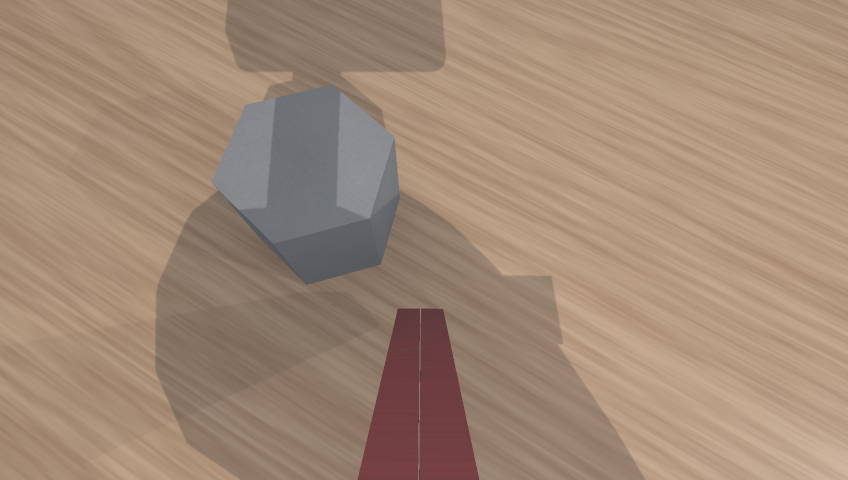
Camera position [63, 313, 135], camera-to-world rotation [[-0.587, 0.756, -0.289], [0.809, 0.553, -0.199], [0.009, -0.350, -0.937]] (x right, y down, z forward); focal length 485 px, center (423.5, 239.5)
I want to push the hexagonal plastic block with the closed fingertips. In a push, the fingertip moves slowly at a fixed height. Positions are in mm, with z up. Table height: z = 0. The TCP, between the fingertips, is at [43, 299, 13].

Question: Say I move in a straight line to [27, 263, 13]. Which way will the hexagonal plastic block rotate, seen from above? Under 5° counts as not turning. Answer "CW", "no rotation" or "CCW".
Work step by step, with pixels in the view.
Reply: The push goes from [420, 321] to [351, 195].
In the view, it goes mostly up.
The center of mass is at [318, 191]. Projected to the push's height, it's at [321, 197].
The push's line passes right of the center of mass.
Pushing up, right of the center of mass, turns it counterclockwise.
Answer: CCW

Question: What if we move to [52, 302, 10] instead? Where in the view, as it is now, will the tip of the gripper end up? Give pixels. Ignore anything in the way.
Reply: [410, 357]
